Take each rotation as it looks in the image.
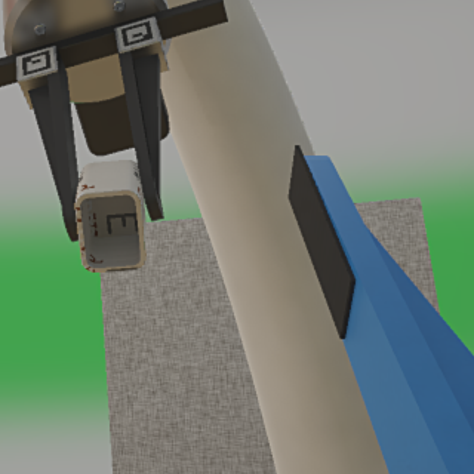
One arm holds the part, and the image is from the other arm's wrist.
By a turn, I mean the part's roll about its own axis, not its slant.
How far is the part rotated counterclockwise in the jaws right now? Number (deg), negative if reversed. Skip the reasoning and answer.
-11
